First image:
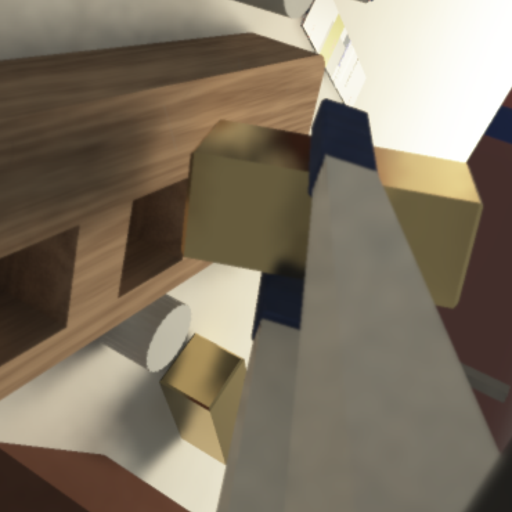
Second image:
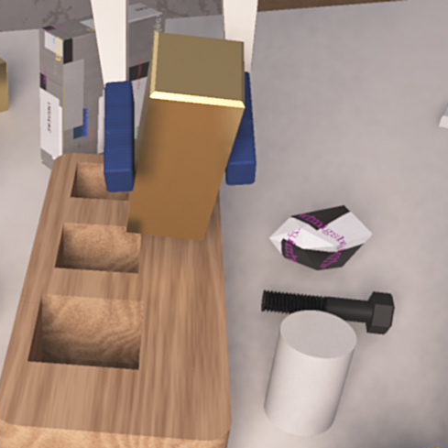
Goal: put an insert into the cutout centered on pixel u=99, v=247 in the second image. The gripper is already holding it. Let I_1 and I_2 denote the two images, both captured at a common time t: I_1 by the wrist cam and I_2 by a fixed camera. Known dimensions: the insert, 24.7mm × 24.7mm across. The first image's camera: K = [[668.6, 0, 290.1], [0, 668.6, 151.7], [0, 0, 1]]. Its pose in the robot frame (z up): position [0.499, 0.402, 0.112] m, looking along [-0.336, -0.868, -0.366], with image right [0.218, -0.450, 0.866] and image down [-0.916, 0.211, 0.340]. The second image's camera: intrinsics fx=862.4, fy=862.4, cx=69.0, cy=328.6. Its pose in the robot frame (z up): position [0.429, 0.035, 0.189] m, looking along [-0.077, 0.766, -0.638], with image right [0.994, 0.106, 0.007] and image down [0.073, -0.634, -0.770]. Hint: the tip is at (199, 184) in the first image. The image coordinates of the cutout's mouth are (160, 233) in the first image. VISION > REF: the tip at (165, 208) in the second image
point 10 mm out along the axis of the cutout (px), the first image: (191, 248)
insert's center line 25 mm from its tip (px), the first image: (306, 203)
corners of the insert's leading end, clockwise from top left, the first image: (215, 123), (206, 209), (181, 250), (190, 153)
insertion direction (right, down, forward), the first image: [-0.87, -0.34, 0.37]
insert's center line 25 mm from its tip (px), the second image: (177, 156)
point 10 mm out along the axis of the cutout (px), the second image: (100, 221)
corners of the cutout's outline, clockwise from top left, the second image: (63, 222), (141, 227), (138, 273), (54, 267)
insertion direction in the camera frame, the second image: [-0.01, 0.77, 0.64]
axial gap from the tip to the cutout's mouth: 13 mm
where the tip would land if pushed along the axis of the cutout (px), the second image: (162, 240)
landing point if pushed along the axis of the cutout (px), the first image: (156, 165)

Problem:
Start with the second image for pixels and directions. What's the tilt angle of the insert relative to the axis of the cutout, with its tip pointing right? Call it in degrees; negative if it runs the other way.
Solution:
-4

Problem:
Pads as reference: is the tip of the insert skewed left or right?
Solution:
left

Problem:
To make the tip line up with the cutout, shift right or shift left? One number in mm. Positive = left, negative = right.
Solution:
21

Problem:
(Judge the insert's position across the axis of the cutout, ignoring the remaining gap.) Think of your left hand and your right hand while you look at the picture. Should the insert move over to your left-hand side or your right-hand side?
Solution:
It should move over to the left-hand side.

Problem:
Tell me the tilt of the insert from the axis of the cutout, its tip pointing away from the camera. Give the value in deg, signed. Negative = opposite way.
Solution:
20

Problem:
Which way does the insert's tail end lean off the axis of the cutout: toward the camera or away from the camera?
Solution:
toward

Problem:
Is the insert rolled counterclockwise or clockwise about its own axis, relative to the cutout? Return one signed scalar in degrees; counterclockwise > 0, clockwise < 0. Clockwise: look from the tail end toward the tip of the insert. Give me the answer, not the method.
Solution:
1

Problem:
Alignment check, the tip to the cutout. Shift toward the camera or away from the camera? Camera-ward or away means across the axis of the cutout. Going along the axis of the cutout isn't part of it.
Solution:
toward

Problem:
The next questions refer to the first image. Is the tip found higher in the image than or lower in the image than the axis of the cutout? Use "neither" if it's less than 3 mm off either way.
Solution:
higher
